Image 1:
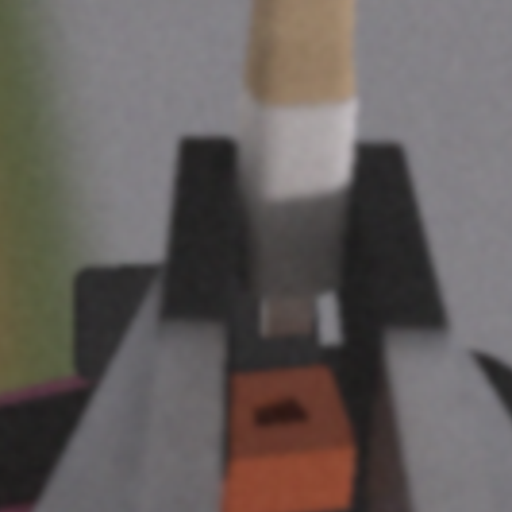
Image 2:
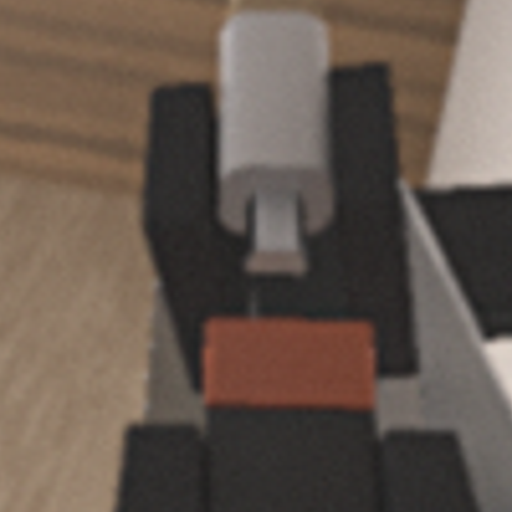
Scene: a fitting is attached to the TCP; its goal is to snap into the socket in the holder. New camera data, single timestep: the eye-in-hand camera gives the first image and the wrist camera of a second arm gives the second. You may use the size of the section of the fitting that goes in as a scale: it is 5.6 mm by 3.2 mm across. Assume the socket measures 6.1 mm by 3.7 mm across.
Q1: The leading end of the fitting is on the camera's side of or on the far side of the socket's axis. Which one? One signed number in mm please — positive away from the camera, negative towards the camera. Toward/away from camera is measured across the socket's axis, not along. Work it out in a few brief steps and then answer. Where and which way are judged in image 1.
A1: Tip at (283, 324), socket at (278, 411)
Gap along the axis ≈ 8.8 mm
Pushed straight in, it lands at (280, 388)
Its miss has a component of 22.5 px away from the camera
Scale that way ≈ 7.0 px/mm
Offset = 22.5 / 7.0 = 3.2 mm
So: +3.2
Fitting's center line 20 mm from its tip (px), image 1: (293, 164)
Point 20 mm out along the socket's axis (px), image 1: (287, 257)
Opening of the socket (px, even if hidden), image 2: (285, 361)
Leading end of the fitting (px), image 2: (276, 261)
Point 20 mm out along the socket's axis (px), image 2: (282, 193)
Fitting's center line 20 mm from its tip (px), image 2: (274, 108)
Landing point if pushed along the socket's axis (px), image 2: (278, 339)
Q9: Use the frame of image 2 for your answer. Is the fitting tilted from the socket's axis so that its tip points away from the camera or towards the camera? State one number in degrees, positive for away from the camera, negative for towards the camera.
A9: 0
